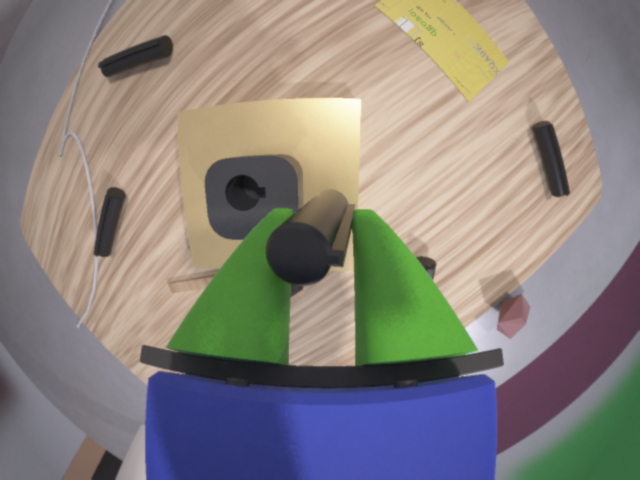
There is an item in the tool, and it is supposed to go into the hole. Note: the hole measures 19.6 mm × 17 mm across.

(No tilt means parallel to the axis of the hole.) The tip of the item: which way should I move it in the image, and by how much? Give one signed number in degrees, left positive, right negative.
9°
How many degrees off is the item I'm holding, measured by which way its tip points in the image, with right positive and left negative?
9°
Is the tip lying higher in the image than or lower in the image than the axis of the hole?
lower
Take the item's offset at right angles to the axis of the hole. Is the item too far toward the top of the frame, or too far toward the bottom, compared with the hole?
Too far toward the bottom
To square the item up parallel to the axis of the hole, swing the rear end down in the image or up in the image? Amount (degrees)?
down, 1°
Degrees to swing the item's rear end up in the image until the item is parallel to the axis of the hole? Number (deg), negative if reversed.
-1
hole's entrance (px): [242, 193]
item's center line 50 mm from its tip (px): [304, 245]
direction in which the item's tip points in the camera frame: [0.18, -0.32, 0.93]
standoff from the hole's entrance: 1 mm
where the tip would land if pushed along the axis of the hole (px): [330, 206]
